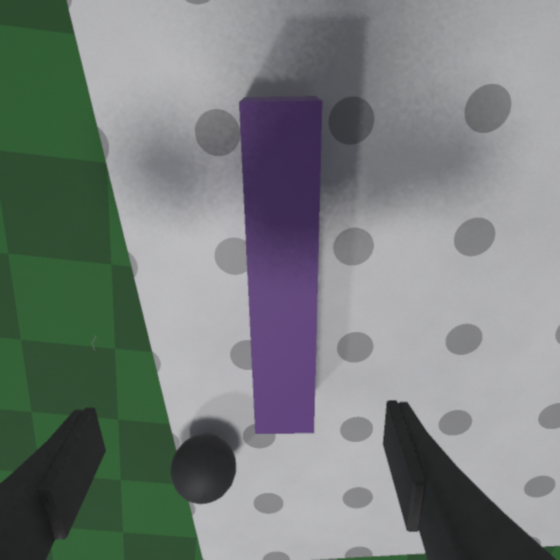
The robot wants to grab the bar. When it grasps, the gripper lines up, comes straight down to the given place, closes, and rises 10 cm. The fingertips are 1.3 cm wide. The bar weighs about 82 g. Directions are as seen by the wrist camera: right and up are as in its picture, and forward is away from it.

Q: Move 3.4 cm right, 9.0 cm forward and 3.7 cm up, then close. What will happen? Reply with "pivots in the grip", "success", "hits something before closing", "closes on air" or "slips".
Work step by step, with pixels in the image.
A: Open fingertips: (267, 269) and (416, 265)
Their height above the table: 0.3 cm
Way in: a finger hits the bar at (265, 307).
Answer: hits something before closing

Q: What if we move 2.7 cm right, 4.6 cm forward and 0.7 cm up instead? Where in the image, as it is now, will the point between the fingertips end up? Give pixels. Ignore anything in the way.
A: (339, 358)

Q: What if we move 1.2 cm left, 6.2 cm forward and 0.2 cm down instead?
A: (222, 374)
